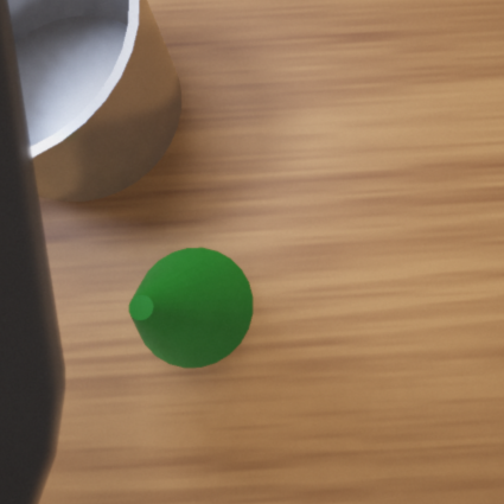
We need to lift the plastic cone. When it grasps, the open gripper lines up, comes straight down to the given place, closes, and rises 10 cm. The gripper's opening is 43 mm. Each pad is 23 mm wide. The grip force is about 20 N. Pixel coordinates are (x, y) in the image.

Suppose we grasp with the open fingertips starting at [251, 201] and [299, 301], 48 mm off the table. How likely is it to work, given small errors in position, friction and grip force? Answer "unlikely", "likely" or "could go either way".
unlikely
